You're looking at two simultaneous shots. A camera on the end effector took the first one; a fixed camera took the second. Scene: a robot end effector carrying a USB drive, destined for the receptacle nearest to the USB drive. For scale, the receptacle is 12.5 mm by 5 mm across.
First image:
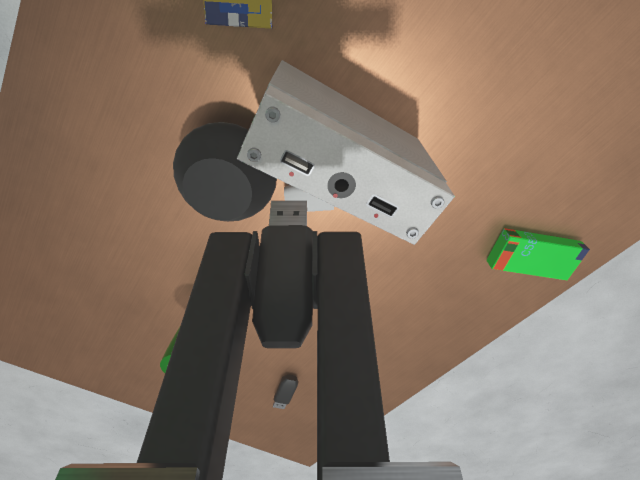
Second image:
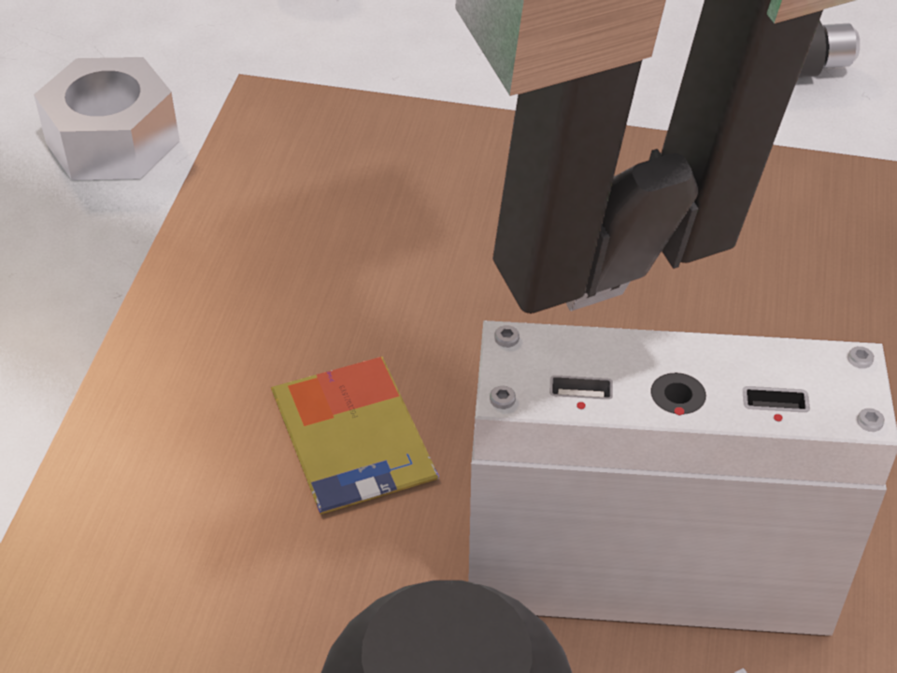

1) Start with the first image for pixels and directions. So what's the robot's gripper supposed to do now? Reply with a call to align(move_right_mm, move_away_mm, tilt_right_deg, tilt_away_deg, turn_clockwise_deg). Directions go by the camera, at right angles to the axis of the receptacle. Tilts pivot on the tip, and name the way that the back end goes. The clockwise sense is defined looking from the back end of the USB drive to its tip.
align(0.9, -2.2, -4, -21, 29)
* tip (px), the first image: x=289, y=204
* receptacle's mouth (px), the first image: x=297, y=163
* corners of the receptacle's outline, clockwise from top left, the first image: x=286, y=150, x=313, y=165, x=308, y=175, x=280, y=161
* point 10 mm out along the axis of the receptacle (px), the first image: x=296, y=173
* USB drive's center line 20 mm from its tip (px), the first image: x=286, y=254
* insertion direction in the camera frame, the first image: [0.00, -0.56, 0.83]
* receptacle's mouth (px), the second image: x=581, y=387
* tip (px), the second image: x=591, y=293
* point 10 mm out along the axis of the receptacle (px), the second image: x=584, y=356
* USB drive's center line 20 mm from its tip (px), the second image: x=618, y=248
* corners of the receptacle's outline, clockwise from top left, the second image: x=552, y=377, x=610, y=380, x=610, y=397, x=552, y=394
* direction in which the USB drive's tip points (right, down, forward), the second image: [-0.16, 0.39, 0.91]
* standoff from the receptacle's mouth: 31.0 mm
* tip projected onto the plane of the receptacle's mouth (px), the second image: x=580, y=395
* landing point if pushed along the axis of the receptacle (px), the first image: x=294, y=167
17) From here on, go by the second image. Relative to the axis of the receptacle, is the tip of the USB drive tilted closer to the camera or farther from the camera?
farther
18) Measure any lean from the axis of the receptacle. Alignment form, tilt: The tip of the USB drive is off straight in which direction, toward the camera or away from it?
The tip is off straight by 18° away from the camera.
